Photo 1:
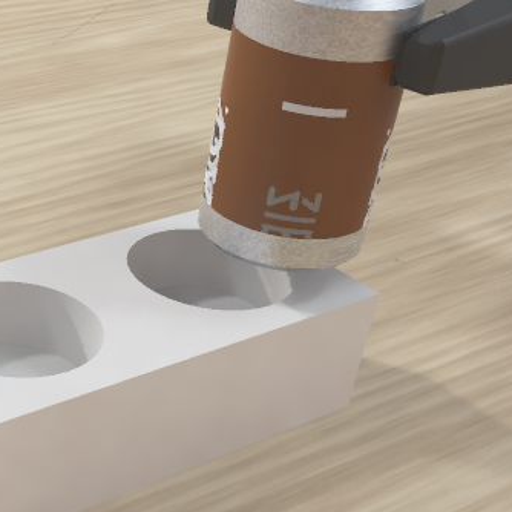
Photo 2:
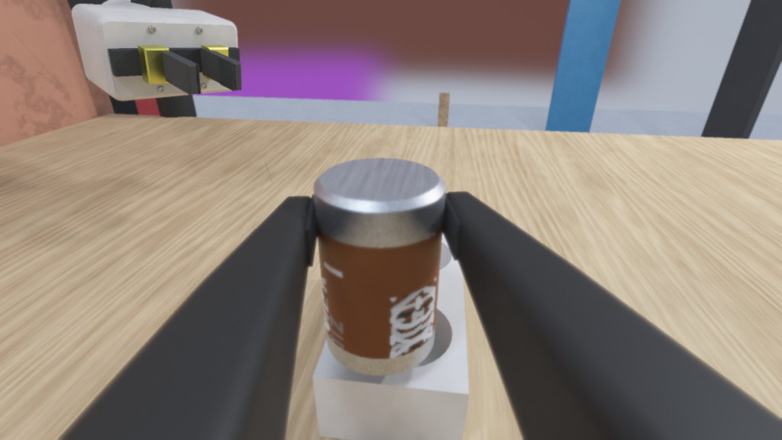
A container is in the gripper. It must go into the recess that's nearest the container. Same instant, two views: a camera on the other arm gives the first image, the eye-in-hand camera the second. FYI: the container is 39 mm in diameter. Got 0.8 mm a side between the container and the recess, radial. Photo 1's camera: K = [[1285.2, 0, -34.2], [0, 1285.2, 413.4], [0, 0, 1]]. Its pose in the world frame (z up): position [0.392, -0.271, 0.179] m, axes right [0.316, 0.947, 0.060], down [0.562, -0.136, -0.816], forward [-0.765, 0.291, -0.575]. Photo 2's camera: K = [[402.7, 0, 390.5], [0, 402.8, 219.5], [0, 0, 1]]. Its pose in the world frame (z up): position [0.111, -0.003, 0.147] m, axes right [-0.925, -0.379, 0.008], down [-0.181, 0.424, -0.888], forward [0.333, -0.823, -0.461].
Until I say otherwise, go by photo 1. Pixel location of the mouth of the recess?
[210, 267]
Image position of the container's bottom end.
[277, 236]
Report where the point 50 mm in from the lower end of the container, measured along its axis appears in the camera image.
[323, 30]
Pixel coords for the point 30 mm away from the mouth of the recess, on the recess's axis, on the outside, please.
[232, 151]
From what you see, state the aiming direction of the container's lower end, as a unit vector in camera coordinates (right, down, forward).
[-0.06, 0.82, 0.58]
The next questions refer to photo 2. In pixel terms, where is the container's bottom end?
[380, 336]
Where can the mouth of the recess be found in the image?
[401, 329]
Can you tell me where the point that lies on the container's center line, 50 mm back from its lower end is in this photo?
[380, 215]
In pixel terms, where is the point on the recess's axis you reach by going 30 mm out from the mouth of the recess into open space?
[403, 267]
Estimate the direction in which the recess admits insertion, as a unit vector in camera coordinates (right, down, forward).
[-0.01, 0.89, 0.46]
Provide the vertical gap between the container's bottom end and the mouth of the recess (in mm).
8.2 mm
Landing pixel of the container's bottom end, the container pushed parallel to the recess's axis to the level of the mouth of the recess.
[380, 353]
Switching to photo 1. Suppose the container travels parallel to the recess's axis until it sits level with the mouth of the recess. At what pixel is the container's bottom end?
[271, 266]
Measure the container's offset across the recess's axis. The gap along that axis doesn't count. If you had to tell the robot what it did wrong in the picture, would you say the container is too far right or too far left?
I'd say it's too far right.
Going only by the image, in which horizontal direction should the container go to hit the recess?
Leftward
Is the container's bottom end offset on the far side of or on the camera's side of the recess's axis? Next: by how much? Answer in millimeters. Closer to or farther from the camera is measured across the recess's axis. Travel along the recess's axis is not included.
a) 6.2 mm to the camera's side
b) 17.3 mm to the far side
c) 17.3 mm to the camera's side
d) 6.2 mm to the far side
d
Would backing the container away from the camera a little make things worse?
Yes
